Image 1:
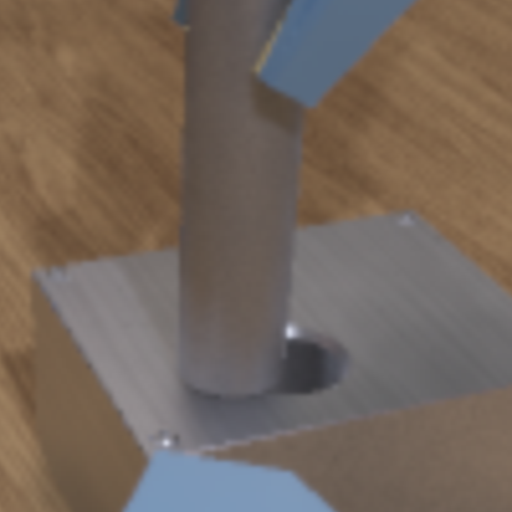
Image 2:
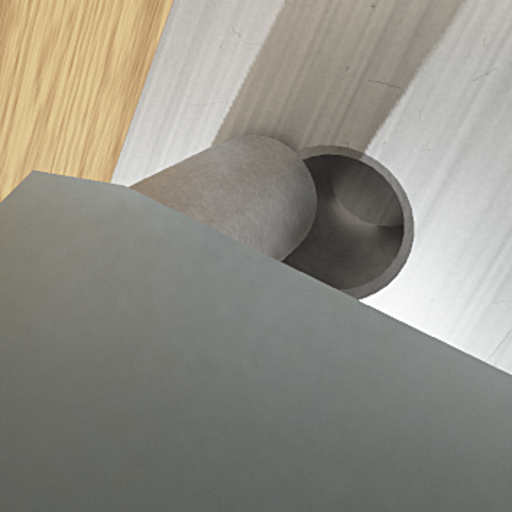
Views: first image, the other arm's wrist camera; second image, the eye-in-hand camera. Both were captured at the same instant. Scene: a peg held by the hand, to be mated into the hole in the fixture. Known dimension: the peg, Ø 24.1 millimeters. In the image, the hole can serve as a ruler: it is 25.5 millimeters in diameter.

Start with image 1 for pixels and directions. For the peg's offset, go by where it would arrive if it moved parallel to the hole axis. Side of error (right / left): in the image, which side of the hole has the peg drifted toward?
Left
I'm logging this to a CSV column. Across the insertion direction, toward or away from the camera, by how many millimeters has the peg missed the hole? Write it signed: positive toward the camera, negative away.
7.4
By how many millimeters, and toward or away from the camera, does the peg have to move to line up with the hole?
7.4 mm away from the camera.
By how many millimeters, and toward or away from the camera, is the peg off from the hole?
7.4 mm toward the camera.
